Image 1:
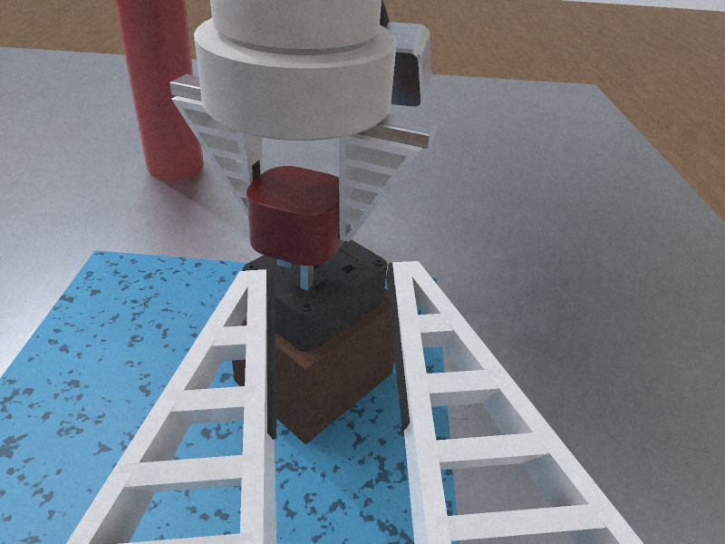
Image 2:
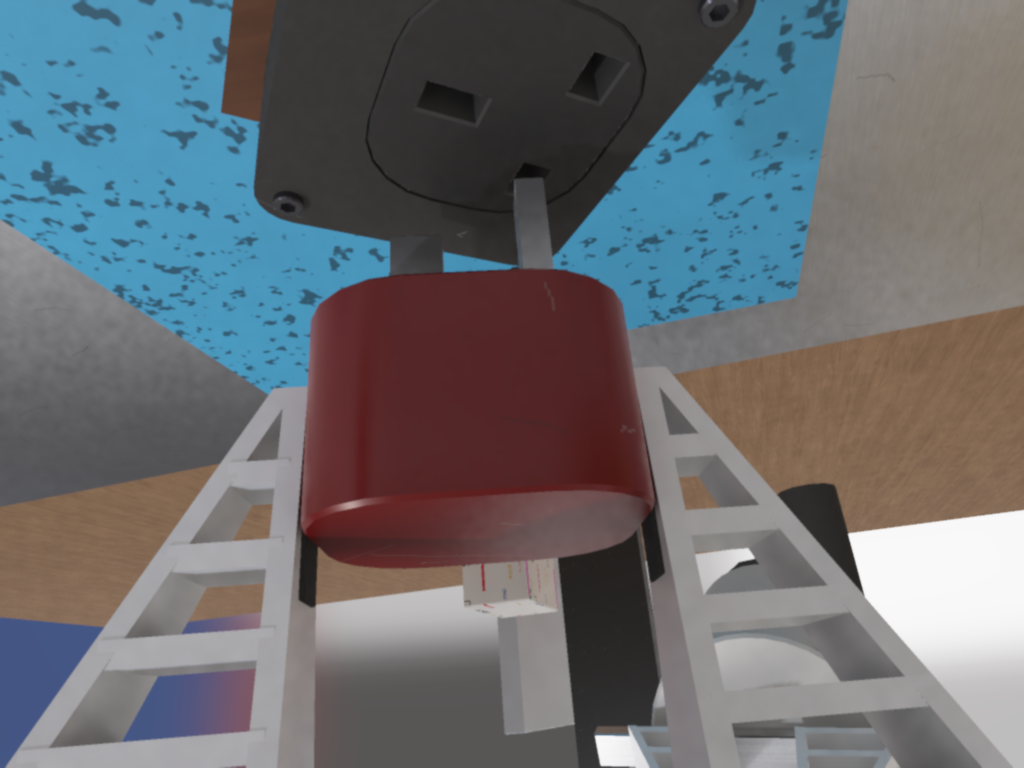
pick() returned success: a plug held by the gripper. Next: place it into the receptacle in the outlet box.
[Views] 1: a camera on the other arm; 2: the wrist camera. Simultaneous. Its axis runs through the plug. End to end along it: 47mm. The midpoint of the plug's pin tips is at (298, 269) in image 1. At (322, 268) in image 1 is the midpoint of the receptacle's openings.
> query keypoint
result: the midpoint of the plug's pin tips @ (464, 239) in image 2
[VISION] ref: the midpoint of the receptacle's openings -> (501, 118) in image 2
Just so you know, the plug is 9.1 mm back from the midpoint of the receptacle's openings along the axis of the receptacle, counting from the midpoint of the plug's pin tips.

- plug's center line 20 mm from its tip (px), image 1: (298, 236)
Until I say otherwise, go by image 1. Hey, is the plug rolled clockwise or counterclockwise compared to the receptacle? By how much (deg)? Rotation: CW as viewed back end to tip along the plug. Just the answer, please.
23 deg counterclockwise
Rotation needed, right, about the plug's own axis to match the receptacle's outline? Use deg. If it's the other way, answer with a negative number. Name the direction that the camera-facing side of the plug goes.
-23
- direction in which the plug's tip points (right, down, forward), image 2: [-0.08, -0.91, 0.42]
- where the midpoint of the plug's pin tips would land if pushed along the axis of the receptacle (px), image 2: (461, 193)
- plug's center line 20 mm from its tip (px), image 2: (471, 351)
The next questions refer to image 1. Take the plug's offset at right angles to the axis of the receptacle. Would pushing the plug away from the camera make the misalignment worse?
No
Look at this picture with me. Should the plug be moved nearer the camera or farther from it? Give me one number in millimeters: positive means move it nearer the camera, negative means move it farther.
-11.9 mm
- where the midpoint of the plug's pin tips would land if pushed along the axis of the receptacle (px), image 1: (299, 282)
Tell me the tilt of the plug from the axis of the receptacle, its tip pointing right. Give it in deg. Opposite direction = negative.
0
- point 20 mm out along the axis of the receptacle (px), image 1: (322, 238)
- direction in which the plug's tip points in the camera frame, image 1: [-0.06, 0.79, 0.62]
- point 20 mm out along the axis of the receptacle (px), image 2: (512, 232)
